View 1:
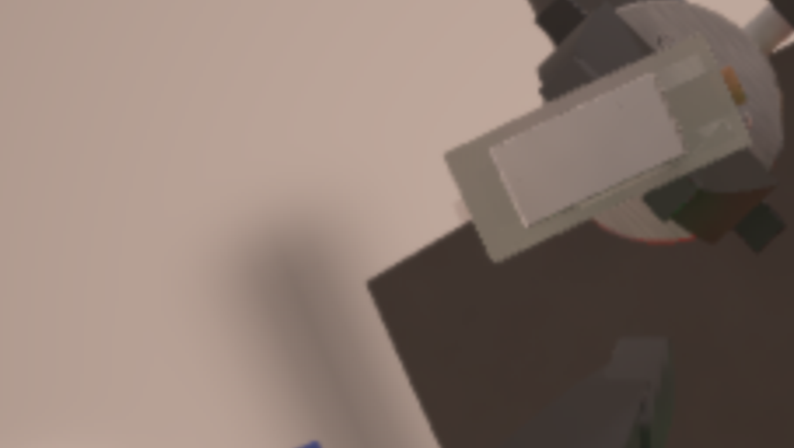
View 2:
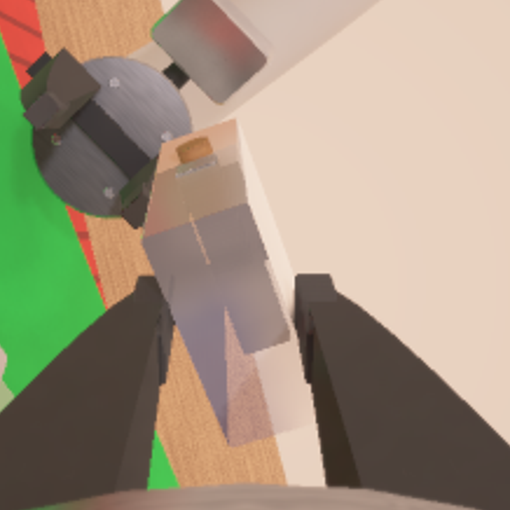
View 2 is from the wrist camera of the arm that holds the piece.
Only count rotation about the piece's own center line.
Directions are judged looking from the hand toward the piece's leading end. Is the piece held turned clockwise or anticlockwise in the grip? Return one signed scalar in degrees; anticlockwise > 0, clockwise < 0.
19
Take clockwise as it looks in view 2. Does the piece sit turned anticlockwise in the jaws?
yes
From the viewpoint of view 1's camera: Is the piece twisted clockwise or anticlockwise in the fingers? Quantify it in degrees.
clockwise, 19 degrees
